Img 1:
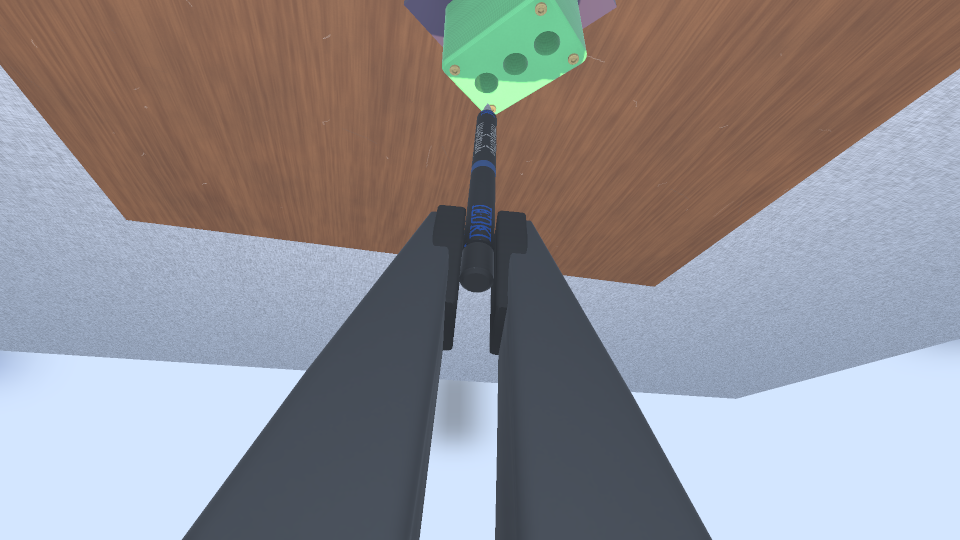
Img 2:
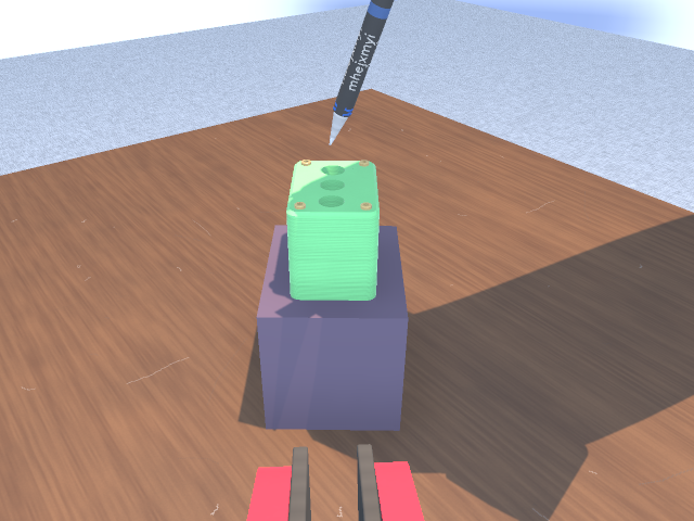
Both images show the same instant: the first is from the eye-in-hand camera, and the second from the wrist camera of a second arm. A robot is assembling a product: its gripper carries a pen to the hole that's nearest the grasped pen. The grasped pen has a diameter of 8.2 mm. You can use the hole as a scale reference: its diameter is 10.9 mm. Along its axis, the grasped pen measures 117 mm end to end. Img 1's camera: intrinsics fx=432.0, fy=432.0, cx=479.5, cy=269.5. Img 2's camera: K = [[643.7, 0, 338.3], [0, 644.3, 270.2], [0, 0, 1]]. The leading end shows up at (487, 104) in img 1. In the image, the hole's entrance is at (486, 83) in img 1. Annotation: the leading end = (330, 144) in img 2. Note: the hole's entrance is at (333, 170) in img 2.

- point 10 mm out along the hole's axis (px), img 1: (486, 98)
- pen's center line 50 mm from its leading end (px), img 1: (484, 155)
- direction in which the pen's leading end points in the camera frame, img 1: [0.04, -0.65, 0.76]
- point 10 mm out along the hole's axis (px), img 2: (333, 149)
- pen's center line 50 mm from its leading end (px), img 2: (367, 41)
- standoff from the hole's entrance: 12.0 mm
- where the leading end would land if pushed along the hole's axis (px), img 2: (330, 169)
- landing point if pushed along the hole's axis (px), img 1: (487, 85)

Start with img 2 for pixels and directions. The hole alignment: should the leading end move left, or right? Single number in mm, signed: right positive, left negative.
+1.3

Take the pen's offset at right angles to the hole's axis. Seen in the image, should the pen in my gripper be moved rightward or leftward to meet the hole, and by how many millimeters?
Rightward, 1.3 mm

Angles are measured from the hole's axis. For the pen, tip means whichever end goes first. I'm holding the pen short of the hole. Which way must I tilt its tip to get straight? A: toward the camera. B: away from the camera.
A

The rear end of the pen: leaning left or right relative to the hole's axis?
right

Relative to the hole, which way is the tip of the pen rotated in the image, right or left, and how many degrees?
Left, 17 degrees

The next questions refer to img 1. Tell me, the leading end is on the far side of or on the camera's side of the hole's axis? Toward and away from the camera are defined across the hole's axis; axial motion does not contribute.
far side

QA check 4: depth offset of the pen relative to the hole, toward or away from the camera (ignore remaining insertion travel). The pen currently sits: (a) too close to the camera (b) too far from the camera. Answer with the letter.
b
